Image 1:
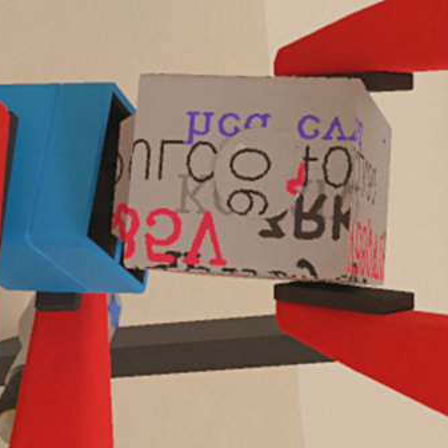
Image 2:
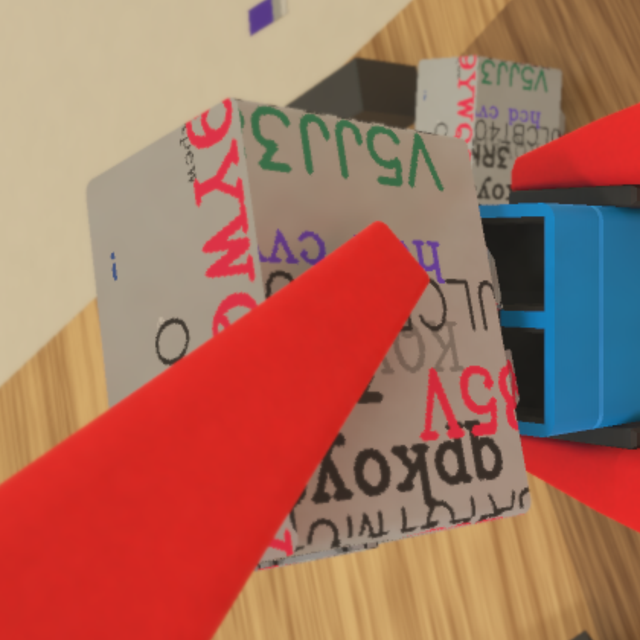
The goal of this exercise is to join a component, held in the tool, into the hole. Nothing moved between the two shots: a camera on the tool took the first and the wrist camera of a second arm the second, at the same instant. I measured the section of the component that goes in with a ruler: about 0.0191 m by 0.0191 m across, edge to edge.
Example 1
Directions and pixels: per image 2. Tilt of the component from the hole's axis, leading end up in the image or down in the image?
Down
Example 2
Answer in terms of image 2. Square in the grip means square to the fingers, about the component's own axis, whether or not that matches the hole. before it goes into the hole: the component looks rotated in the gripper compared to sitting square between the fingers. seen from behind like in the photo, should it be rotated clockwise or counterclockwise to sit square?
counterclockwise
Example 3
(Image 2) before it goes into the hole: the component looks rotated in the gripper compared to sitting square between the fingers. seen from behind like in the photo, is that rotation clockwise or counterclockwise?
clockwise
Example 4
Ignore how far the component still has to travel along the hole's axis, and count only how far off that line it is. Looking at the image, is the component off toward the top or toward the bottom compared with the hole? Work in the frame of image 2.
It's off toward the bottom of the image.
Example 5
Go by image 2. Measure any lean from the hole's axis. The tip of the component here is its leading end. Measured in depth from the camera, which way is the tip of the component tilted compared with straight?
Away from the camera
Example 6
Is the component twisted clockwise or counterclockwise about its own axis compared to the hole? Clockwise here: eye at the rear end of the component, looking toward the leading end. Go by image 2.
Counterclockwise
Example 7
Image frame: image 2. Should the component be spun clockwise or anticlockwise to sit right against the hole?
clockwise
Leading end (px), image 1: (135, 183)
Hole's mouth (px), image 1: (128, 191)
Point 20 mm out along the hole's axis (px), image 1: (253, 191)
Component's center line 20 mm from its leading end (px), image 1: (264, 189)
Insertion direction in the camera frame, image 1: [-0.98, 0.00, 0.20]
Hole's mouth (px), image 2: (470, 317)
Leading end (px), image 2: (456, 345)
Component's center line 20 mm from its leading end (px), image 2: (319, 347)
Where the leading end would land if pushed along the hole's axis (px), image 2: (470, 344)
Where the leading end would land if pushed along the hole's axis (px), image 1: (120, 183)
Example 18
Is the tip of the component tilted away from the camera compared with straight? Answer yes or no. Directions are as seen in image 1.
no
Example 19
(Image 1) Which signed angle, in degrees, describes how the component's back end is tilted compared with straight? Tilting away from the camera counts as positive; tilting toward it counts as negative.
+2.0°
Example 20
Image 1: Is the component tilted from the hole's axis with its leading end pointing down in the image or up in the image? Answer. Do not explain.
Up
